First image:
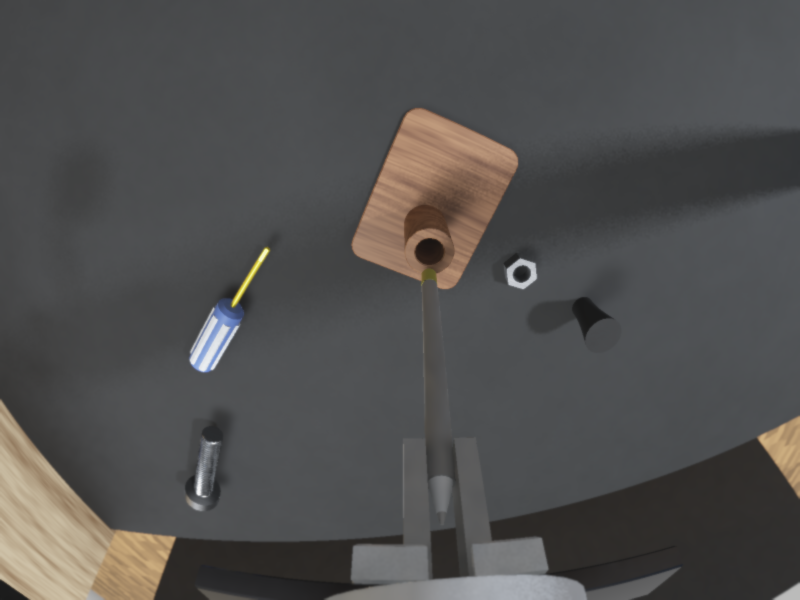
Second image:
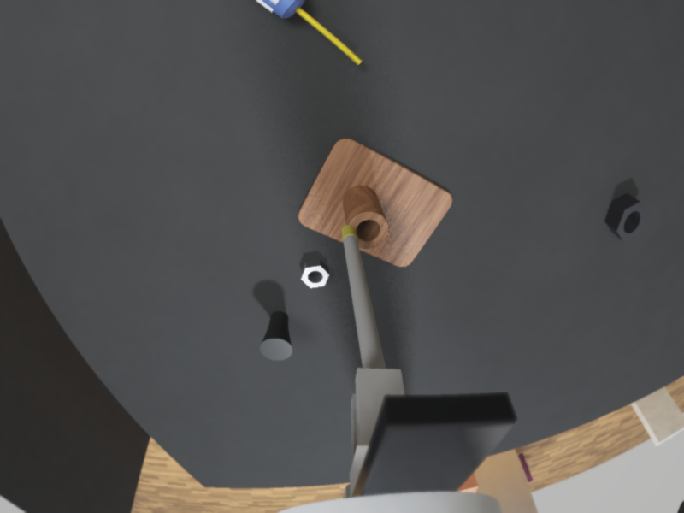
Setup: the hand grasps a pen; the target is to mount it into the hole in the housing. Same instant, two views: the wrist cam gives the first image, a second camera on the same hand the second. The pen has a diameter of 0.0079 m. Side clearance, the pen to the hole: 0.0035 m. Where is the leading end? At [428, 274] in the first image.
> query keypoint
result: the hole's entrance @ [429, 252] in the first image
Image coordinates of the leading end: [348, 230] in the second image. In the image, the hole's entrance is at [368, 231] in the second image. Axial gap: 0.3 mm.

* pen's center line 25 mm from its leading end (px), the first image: [430, 296]
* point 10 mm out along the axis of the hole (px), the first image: [431, 259]
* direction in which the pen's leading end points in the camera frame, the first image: [0.03, -0.47, 0.88]
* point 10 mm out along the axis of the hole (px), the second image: [370, 239]
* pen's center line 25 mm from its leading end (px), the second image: [352, 250]
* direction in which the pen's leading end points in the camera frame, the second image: [-0.07, -0.50, 0.86]
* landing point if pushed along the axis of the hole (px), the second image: [348, 229]
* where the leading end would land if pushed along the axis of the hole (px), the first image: [428, 274]
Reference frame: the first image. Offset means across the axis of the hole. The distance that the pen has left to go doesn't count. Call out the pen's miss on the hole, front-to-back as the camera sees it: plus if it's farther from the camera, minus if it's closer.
+12 mm
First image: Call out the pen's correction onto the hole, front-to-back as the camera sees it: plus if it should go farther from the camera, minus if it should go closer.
-12 mm
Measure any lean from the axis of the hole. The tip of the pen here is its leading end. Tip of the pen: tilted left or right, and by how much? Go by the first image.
Right by 2°
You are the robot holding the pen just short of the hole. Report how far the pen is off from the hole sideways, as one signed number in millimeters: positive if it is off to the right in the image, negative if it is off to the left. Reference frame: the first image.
-2 mm
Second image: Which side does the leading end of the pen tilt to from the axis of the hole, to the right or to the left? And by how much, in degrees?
1° left
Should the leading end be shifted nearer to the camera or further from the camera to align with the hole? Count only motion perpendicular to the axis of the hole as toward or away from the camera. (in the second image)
further
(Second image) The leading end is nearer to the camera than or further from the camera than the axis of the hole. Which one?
nearer
